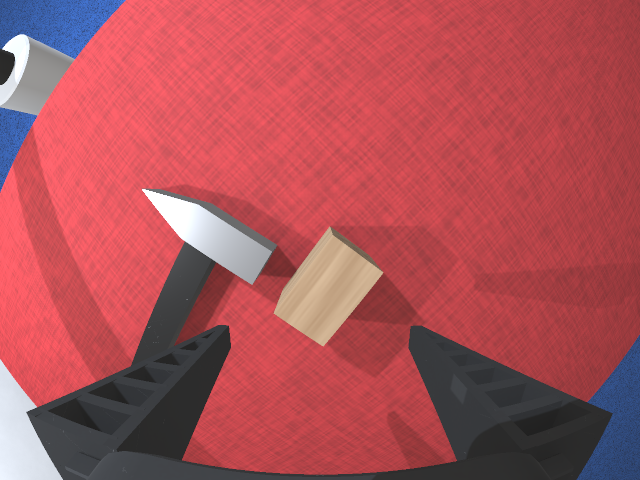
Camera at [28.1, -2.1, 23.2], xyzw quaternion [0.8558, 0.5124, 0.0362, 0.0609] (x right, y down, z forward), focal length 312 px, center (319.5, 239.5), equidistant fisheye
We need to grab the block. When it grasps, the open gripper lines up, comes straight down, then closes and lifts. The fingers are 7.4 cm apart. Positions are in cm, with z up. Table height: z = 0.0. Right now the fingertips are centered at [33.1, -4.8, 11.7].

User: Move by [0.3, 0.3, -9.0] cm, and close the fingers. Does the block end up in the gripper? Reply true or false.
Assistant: true

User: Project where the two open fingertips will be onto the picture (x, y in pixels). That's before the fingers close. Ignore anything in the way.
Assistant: [272, 281] and [380, 281]

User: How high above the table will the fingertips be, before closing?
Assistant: 2.8 cm
